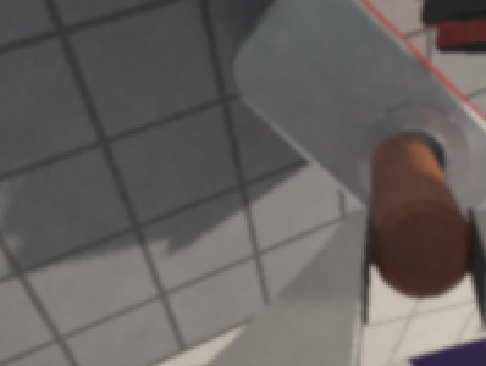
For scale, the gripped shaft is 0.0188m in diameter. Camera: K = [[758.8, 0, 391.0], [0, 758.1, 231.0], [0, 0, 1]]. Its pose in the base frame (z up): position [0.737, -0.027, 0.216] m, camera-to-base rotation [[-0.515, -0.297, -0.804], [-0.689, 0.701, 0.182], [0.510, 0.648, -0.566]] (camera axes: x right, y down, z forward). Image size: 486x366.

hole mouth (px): (414, 162)
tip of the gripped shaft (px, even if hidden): (401, 166)
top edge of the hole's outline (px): (415, 130)
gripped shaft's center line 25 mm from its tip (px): (405, 182)
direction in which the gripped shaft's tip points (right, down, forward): [-0.03, -0.25, 0.97]
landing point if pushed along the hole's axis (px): (401, 163)
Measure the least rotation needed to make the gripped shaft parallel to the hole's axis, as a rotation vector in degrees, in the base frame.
[-1, 1, 1]
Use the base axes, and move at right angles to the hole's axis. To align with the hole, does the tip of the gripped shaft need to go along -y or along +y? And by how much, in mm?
3.0 mm -y
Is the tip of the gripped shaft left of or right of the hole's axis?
left
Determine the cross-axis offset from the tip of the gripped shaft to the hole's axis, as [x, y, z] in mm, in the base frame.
[-1.9, -3.0, 1.9]
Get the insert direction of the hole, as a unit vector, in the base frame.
[-0.70, 0.00, -0.71]
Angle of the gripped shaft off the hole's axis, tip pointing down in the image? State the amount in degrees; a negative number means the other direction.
0
